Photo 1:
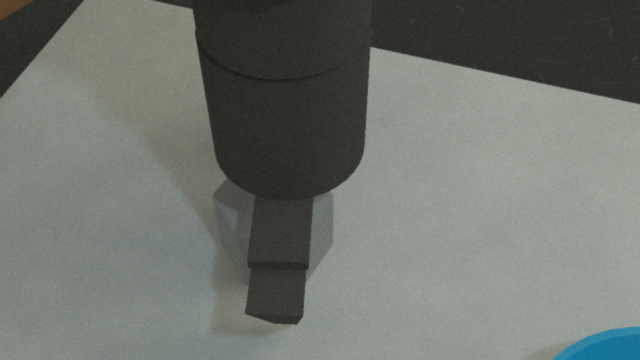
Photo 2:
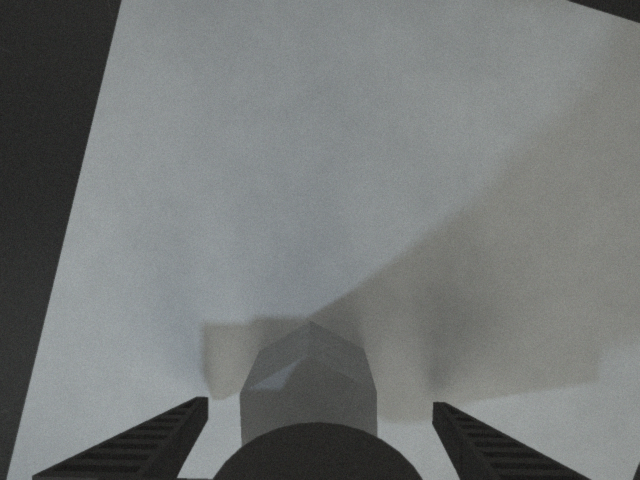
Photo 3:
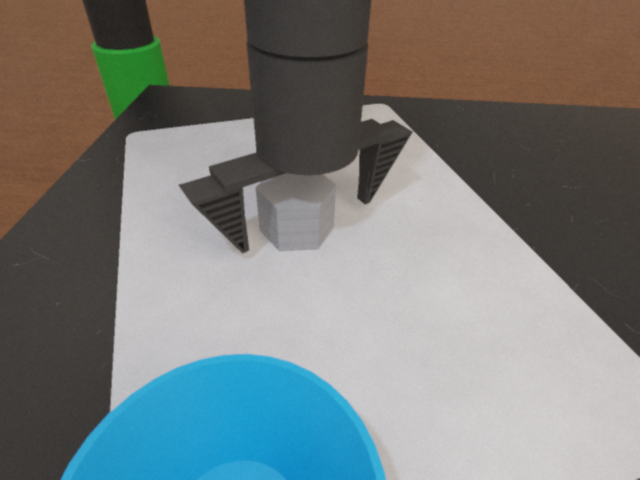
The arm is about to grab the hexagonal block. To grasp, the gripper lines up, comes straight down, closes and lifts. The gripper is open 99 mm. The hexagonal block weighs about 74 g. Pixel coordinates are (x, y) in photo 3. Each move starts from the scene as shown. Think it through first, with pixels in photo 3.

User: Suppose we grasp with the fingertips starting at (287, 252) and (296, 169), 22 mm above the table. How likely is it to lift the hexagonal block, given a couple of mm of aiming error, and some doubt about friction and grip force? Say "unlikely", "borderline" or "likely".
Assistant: Way in: clear.
The fingers overlap it by 17 mm from their tips.
Width at the pads: 50 mm
Once gripped, the pads press on it about 5° from head-on.
Weight: about 74 g
Center of mass: (296, 208), 3 mm horizontally from the middle of where it's gripped
The pads can hold that.
Answer: likely

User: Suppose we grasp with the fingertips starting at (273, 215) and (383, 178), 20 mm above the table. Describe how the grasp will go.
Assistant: Way in: a finger hits the hexagonal block at (274, 196).
Answer: A finger hits the hexagonal block on the way in.

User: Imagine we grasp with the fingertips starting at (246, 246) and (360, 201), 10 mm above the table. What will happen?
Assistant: Way in: clear.
The fingers overlap it by 29 mm from their tips.
Width at the pads: 49 mm
Once gripped, the pads press on it head-on.
Weight: about 74 g
Center of mass: (296, 208), 9 mm horizontally from the middle of where it's gripped
The pads can hold that.
Answer: It's held firmly, and lifts cleanly.

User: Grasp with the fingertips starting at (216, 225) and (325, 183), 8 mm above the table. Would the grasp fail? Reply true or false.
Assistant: Way in: clear.
The fingers overlap it by 31 mm from their tips.
They meet a corner or a slope.
That's too steep for friction to hold.
Answer: true

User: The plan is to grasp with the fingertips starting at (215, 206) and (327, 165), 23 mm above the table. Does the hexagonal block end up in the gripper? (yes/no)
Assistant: Way in: clear.
The fingers overlap it by 16 mm from their tips.
They meet a corner or a slope.
That's too steep for friction to hold.
Answer: no

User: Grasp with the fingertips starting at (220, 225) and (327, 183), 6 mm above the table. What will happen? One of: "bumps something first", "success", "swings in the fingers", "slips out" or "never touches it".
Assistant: Way in: clear.
The fingers overlap it by 33 mm from their tips.
They meet a corner or a slope.
That's too steep for friction to hold.
Answer: slips out
